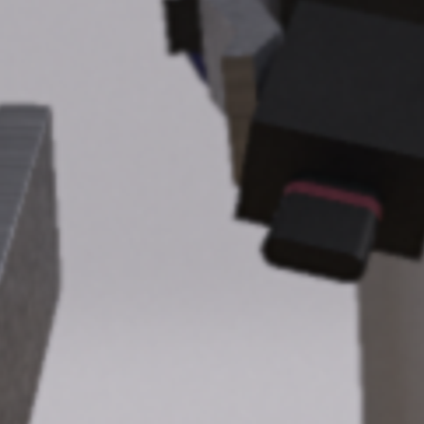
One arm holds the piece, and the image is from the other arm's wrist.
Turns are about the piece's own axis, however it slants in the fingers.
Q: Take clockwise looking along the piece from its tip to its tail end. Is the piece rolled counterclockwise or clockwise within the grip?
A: clockwise
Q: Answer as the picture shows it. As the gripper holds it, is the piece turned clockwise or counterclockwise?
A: clockwise
